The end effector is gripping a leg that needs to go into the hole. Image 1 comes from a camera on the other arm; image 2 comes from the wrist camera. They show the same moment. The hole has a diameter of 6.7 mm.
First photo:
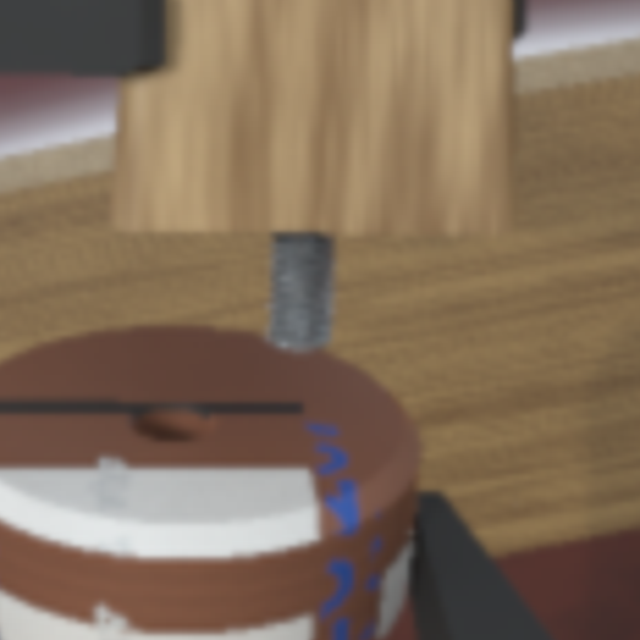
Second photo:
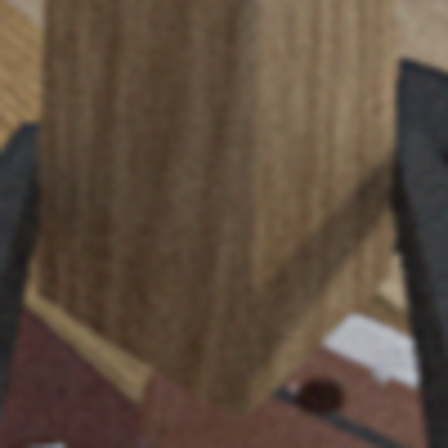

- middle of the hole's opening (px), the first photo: (172, 421)
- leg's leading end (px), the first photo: (300, 340)
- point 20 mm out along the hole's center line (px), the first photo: (175, 200)
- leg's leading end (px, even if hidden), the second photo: (214, 363)
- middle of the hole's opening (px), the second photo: (318, 394)
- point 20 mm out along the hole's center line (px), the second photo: (334, 277)
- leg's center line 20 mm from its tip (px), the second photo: (217, 246)
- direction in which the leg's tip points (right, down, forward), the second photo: [0.00, 0.88, 0.47]
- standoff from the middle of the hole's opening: 0.0046 m
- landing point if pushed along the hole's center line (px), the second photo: (213, 388)
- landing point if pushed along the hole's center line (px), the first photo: (297, 385)

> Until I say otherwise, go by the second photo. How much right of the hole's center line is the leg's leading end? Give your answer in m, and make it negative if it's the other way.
-0.0139

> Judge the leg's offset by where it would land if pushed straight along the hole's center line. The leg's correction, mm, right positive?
13.9 mm

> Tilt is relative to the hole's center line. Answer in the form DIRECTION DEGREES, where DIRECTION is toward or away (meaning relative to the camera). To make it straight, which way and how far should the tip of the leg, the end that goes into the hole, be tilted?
toward 3.1
